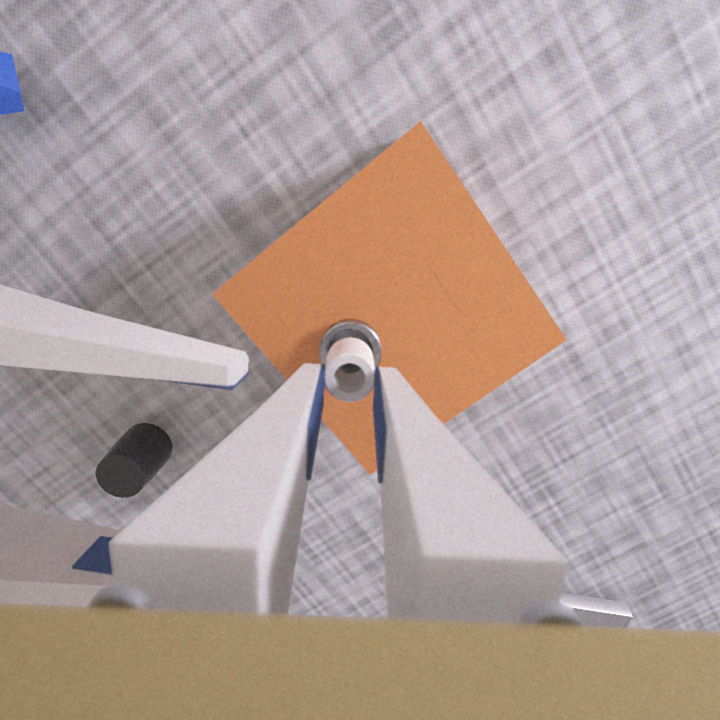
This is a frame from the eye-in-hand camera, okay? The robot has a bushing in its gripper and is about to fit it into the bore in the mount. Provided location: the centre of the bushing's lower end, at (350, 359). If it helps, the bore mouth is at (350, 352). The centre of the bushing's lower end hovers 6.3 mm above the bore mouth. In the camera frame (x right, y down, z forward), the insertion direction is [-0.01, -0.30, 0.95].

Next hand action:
It's lined up and straight, so slide it straight in.
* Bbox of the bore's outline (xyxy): [327, 330, 373, 374]
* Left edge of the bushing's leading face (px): (327, 358)
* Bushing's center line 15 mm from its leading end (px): (349, 376)
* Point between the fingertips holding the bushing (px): (349, 386)
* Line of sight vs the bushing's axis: 16°
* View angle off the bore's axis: 16°
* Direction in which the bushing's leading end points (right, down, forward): [-0.01, -0.28, 0.96]
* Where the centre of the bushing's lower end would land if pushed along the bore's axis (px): (350, 353)
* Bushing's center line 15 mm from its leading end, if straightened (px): (349, 377)
